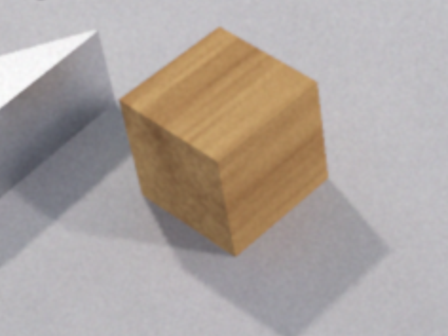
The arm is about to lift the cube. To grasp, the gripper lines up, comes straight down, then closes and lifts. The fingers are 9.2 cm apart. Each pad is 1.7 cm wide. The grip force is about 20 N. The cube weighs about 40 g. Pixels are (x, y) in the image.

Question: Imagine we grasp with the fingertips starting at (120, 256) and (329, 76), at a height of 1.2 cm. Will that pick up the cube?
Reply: Yes.
